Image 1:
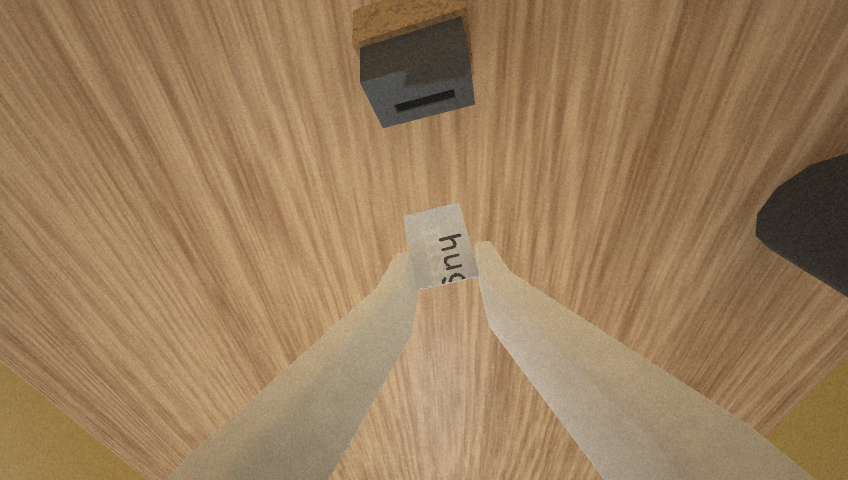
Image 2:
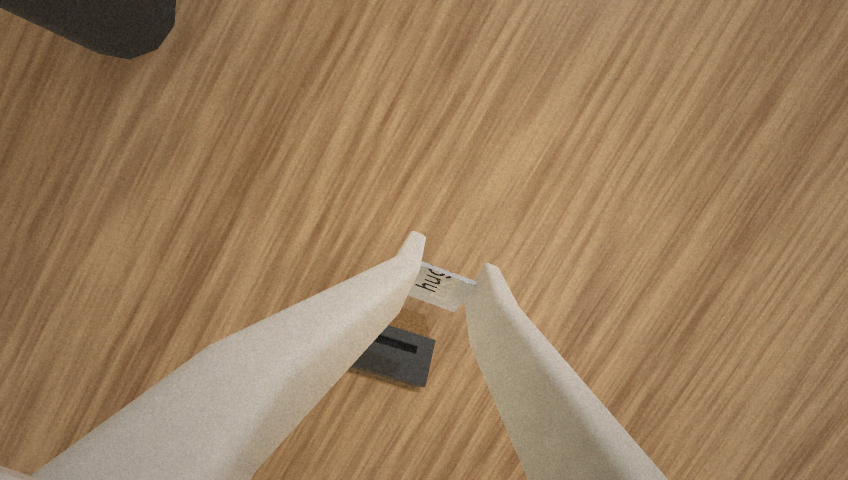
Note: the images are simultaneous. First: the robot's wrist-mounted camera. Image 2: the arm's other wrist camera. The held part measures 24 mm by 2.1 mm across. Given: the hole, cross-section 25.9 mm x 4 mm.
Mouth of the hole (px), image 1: (424, 101)
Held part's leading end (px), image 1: (431, 209)
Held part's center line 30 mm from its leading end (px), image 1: (447, 278)
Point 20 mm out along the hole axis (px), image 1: (428, 136)
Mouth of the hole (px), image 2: (395, 343)
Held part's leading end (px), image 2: (430, 301)
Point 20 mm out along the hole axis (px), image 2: (401, 338)
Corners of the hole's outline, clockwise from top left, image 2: (374, 333), (417, 346), (415, 353), (372, 340)
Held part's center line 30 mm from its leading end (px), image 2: (445, 274)
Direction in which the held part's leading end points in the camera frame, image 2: [-0.16, 0.52, 0.84]
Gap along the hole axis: 45.1 mm
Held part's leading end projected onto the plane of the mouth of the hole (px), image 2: (410, 320)
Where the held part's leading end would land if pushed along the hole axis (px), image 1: (422, 129)

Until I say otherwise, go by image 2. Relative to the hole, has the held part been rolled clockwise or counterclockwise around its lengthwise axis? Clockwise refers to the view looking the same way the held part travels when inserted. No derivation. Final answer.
Clockwise

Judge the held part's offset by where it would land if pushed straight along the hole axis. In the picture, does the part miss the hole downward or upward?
It misses upward in the picture.

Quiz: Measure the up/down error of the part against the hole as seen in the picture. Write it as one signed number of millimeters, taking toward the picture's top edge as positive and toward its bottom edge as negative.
+13.4 mm

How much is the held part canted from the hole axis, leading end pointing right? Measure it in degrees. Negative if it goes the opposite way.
5

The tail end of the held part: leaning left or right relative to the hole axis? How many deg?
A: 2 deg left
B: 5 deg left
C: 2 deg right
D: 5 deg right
B

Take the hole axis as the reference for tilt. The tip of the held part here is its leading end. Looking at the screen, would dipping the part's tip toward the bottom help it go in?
No

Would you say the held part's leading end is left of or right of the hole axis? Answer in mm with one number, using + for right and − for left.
8.5

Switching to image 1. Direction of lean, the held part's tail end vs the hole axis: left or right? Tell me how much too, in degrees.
Right, 7 deg

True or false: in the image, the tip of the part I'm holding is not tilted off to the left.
False
